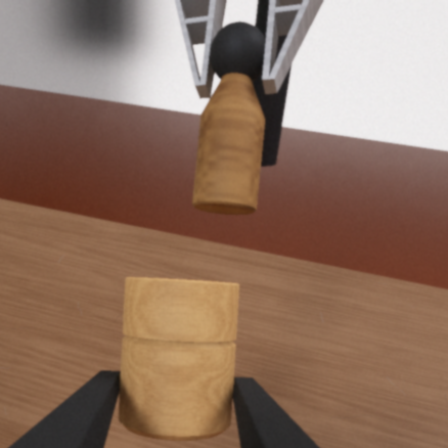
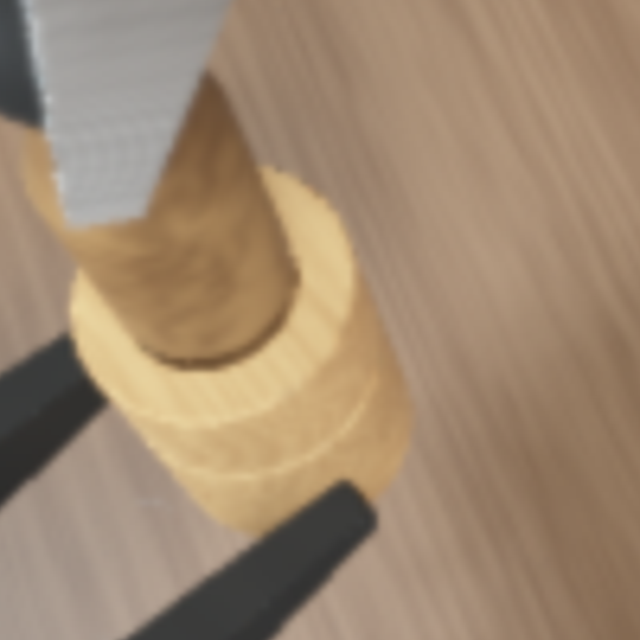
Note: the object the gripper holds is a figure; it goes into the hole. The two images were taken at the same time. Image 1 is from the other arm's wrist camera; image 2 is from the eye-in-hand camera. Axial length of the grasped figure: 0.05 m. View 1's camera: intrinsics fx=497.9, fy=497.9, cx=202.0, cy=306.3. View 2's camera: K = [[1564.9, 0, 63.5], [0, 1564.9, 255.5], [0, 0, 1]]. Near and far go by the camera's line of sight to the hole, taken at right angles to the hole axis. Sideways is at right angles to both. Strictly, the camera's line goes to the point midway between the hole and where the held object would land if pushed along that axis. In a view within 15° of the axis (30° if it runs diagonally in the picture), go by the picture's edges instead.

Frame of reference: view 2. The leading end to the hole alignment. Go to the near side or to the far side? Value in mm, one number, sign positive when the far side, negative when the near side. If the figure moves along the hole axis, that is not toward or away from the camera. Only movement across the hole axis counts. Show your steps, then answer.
View 2: leading end at [200, 274], hole at [208, 286]
View 1: leading end at [224, 209], hole at [182, 280]
Let g be the gap along the axis, d the offset away from view 2's camera, and s the offset to the right in view 2
s ≈ -0.1 mm
In view 2 it looks 1.4 mm out along the axis: 0.51 g + 0.86 d = 1.4
In view 1 it looks 20.1 mm out along the axis: 1.0 g - 0.02 s = 20.1
Solving: g = 20.1 mm, d = -10.3 mm
Final answer: 10.3
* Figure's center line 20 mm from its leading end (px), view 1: [231, 136]
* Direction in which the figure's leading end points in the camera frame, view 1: [-0.09, 1.00, 0.02]
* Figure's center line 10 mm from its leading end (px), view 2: [172, 225]
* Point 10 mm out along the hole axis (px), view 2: [182, 243]
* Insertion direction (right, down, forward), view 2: [0.34, 0.45, 0.82]
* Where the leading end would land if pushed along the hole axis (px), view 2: [251, 360]
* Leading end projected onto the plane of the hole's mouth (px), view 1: [219, 282]
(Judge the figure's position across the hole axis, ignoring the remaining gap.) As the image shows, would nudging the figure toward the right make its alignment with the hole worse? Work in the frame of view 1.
Yes
